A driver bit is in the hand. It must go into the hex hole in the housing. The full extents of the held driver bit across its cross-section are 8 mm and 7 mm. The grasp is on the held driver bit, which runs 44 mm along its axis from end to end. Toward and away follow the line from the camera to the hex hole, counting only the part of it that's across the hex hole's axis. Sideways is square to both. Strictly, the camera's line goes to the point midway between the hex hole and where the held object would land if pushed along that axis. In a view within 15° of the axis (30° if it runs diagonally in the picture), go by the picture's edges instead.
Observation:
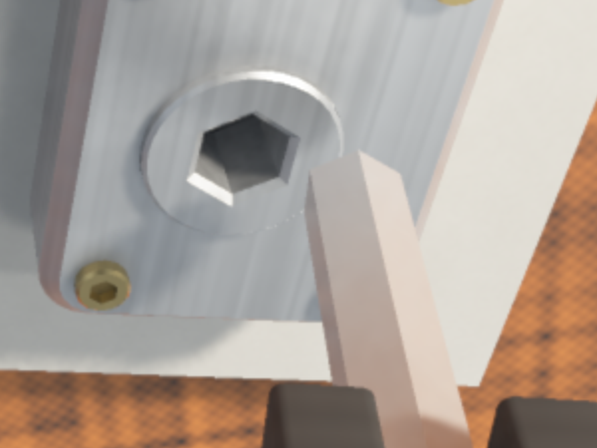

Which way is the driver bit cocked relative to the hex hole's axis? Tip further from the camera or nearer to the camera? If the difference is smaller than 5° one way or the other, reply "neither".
further
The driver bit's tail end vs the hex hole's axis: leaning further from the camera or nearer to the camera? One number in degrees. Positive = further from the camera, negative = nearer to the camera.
-6
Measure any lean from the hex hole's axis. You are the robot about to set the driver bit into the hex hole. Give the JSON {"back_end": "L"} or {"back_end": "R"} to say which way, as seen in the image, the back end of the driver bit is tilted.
{"back_end": "L"}
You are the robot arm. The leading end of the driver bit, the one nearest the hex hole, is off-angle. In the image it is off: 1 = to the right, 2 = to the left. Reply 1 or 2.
1
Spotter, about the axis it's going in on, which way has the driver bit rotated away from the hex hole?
Counterclockwise
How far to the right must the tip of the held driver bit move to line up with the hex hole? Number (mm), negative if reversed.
-7.2
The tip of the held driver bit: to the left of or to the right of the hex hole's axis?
right
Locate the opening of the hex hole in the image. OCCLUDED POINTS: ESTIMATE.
[243, 159]
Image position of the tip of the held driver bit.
[350, 189]
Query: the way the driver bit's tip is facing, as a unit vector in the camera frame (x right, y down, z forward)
[0.08, -0.53, 0.84]
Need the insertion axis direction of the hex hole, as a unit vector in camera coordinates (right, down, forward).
[-0.06, -0.59, 0.81]
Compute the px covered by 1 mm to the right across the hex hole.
12.1
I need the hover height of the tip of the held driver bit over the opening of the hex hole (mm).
7.1
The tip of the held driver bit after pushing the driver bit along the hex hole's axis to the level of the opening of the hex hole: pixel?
[329, 136]
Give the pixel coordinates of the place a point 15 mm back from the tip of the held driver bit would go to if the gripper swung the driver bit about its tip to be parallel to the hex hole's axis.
[403, 319]
